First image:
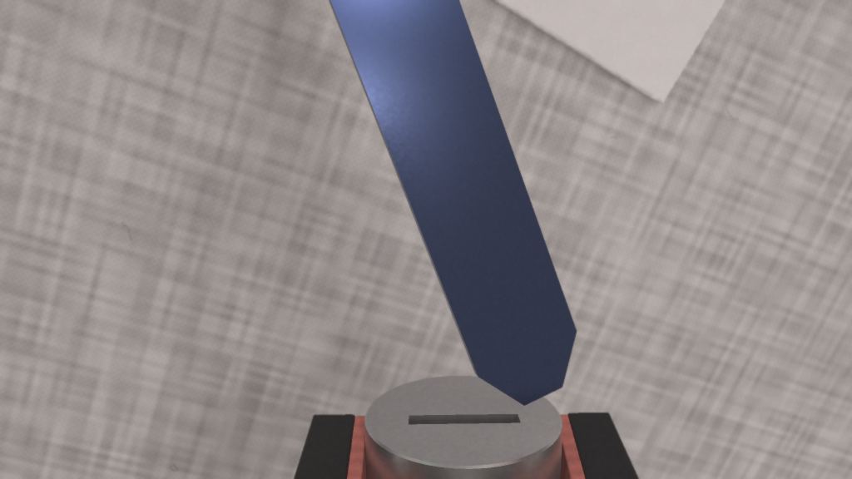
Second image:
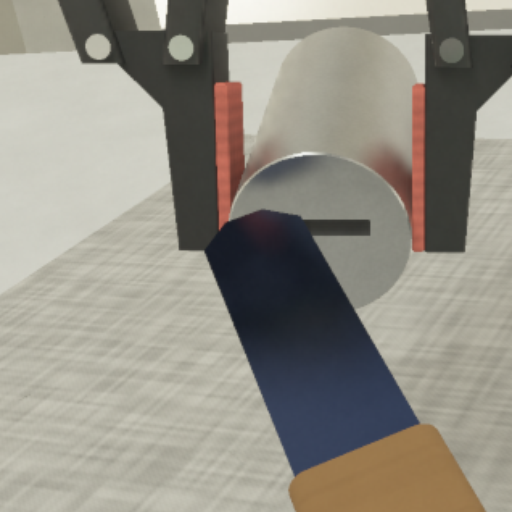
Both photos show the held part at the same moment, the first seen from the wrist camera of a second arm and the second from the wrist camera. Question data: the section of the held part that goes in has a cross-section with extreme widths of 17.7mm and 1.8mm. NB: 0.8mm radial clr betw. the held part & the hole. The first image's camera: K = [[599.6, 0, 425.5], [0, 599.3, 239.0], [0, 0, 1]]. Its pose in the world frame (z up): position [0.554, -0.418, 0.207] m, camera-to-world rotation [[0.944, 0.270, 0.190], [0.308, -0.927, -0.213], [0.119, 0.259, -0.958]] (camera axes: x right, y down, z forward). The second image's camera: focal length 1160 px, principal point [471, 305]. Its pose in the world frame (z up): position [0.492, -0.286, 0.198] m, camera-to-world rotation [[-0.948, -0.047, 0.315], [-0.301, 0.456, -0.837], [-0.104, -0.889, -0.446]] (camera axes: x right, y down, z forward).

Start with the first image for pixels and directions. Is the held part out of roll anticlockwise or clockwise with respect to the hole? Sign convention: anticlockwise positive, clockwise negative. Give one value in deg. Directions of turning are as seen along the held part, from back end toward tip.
12
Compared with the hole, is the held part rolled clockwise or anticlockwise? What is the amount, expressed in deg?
12 deg anticlockwise
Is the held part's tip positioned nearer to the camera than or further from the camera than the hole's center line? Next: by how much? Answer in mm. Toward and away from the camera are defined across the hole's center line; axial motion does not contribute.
3.8 mm nearer
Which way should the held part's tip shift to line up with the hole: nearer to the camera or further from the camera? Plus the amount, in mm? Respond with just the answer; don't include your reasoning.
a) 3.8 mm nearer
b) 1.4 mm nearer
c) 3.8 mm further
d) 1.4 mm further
c
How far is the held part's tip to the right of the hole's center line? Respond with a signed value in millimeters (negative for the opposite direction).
13.0
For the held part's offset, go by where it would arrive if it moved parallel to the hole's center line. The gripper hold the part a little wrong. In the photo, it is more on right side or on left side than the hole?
Right side
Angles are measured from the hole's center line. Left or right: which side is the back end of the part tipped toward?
Left
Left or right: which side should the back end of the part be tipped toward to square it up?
Right
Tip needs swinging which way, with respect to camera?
Toward the camera.
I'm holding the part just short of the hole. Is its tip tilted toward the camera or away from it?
Away from the camera.
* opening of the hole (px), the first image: [463, 419]
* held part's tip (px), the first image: [542, 395]
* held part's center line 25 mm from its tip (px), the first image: [490, 255]
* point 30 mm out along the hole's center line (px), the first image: [464, 249]
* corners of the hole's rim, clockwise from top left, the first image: [408, 415], [517, 413], [520, 422], [408, 424]
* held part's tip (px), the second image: [244, 217]
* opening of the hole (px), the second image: [318, 227]
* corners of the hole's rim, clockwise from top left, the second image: [266, 219], [369, 219], [370, 235], [268, 235]
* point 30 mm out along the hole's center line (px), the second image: [301, 312]
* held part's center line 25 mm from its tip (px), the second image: [276, 284]
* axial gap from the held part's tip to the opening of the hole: 6.7 mm
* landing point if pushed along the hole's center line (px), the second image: [249, 200]
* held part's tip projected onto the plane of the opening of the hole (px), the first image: [541, 433]
